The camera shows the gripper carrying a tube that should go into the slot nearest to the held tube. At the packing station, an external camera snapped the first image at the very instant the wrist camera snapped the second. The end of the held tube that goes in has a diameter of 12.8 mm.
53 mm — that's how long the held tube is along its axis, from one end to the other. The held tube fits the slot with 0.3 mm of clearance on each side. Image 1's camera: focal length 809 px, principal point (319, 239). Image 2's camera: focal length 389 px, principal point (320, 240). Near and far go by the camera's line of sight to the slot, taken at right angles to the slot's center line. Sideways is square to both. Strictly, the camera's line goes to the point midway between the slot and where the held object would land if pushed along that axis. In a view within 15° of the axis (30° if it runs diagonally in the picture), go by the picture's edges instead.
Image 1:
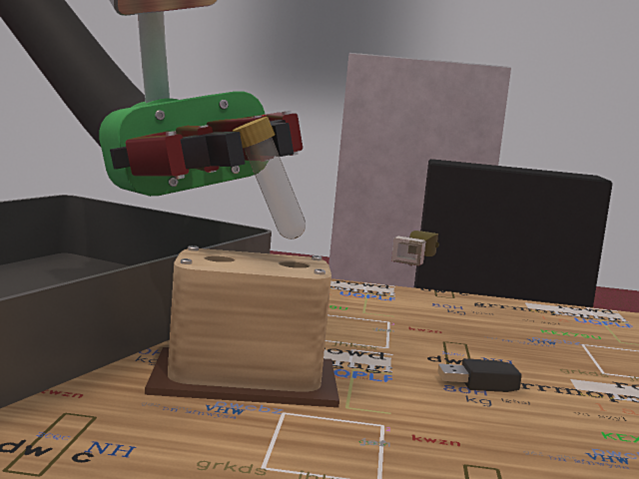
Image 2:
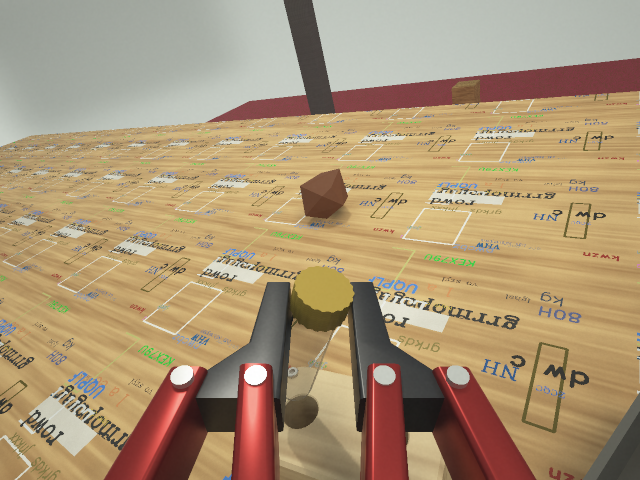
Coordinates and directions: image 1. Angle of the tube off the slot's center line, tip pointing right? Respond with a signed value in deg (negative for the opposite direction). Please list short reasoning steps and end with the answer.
Tip at (296, 237)
50 mm back along its center line: (252, 130)
If it were straight, that would be at (306, 122)
The difference has a component of 52.7 px left
At about 2.37 px/mm, that's 52.7 / 2.37 = 22.2 mm
Its back end leans asin(22.2 / 50) = 26° that way, so its tip points right
Answer: 26

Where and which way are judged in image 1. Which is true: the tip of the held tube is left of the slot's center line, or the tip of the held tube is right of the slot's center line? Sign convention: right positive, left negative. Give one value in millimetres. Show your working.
Tip at (296, 237), slot at (294, 264)
Gap along the axis ≈ 12.0 mm
Pushed straight in, it lands at (294, 264)
Its miss has a component of 0.2 px left
Scale that way ≈ 2.28 px/mm
Offset = 0.2 / 2.28 = 0.1 mm
Answer: -0.1

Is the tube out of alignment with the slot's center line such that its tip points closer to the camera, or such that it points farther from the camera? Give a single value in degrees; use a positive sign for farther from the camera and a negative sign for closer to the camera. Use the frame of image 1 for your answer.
3

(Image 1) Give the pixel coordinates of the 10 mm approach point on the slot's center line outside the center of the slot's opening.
(296, 241)

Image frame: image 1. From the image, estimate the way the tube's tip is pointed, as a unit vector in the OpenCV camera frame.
[0.36, 0.90, 0.23]

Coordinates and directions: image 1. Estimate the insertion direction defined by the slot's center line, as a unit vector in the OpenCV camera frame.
[-0.09, 0.98, 0.18]

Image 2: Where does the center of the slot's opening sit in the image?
(300, 410)

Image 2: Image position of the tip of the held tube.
(291, 389)

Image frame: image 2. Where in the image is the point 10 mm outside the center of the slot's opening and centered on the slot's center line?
(292, 393)

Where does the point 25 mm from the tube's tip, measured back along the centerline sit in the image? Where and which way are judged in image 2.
(304, 348)

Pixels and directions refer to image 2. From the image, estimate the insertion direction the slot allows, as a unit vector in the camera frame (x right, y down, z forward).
[0.23, 0.83, 0.51]

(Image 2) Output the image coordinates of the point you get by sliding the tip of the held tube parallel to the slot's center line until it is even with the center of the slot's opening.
(300, 410)
